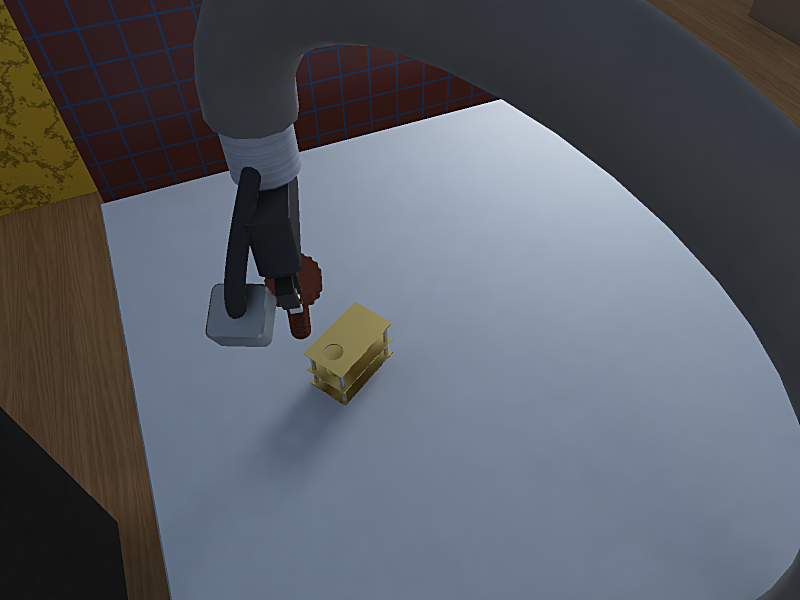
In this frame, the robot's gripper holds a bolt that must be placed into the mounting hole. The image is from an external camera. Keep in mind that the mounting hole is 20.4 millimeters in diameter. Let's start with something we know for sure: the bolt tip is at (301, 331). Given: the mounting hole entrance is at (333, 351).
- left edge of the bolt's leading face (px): (291, 332)
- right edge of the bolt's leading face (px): (310, 329)
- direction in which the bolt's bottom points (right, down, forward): [-0.07, 0.53, 0.84]
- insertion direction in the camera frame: [0.01, 0.64, 0.77]
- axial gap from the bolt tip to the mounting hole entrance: 38 mm
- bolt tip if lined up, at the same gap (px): (329, 329)
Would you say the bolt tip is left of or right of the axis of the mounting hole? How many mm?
left, 27 mm
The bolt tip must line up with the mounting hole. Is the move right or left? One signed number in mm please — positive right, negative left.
27
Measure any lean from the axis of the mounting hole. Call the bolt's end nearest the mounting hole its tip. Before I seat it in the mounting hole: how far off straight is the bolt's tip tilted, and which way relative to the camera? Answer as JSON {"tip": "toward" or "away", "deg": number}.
{"tip": "away", "deg": 8}
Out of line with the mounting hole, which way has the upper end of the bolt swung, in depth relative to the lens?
Toward the lens
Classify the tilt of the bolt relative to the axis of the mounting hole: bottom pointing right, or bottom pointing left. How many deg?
left, 2°
